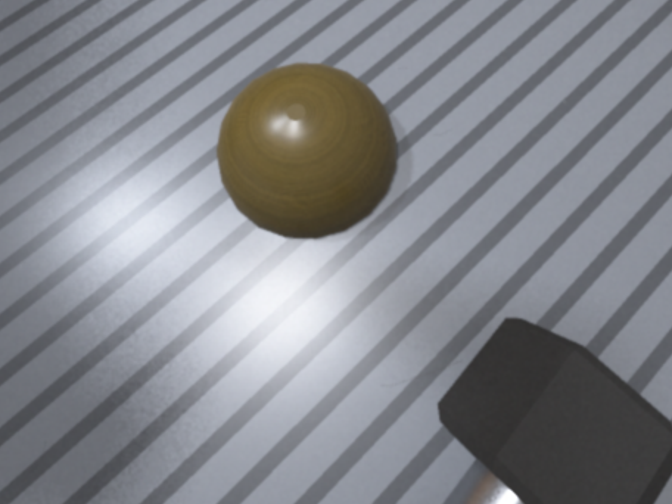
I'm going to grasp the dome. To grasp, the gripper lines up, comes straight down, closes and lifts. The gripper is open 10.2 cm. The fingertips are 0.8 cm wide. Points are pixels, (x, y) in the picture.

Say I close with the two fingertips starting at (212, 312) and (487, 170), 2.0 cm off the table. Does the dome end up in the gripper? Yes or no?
No
